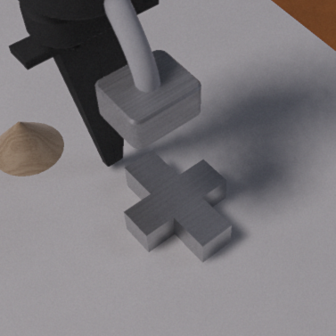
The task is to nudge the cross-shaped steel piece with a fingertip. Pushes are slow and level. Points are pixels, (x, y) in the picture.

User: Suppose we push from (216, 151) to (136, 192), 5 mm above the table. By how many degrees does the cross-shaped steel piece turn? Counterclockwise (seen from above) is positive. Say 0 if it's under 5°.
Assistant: 37

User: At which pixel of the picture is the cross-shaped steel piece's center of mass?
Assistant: (176, 204)
